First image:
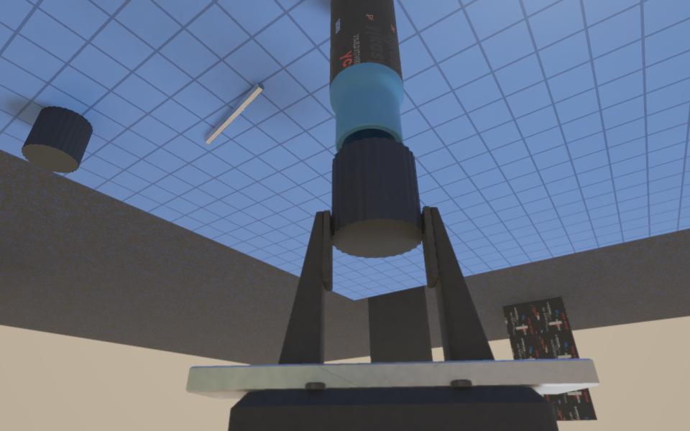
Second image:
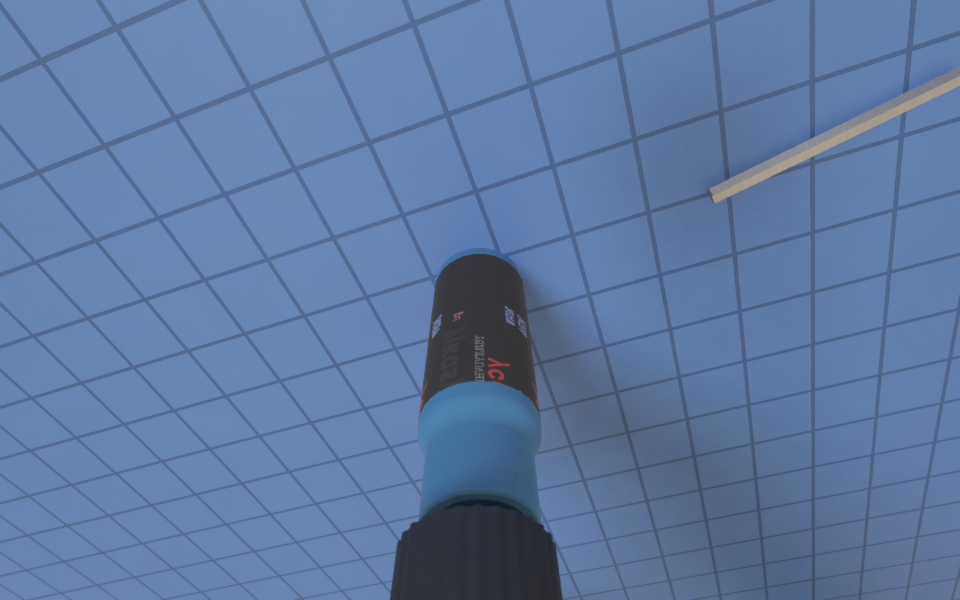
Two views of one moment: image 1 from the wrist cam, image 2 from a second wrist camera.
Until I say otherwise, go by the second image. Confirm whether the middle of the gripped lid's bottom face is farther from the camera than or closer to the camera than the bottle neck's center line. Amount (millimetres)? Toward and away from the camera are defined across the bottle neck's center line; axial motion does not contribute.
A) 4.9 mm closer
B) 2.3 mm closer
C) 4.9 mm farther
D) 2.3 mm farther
B
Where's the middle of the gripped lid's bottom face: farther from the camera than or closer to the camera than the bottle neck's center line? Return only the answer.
Closer
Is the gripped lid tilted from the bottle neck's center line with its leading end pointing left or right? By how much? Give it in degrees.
0 degrees
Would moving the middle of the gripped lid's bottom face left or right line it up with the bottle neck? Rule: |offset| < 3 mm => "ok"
ok
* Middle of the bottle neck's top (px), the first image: (369, 147)
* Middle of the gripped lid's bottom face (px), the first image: (373, 164)
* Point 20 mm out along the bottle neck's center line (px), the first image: (371, 194)
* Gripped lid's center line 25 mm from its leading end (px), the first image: (376, 226)
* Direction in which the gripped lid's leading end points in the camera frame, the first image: [-0.01, -0.87, 0.48]
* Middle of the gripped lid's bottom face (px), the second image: (476, 553)
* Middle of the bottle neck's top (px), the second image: (479, 530)
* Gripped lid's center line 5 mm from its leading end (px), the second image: (476, 580)
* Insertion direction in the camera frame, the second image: [0.00, -0.56, 0.83]
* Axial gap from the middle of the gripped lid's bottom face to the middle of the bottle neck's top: 6.1 mm
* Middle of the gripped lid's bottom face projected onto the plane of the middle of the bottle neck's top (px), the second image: (476, 523)
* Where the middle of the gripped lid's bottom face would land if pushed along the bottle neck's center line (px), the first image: (372, 150)
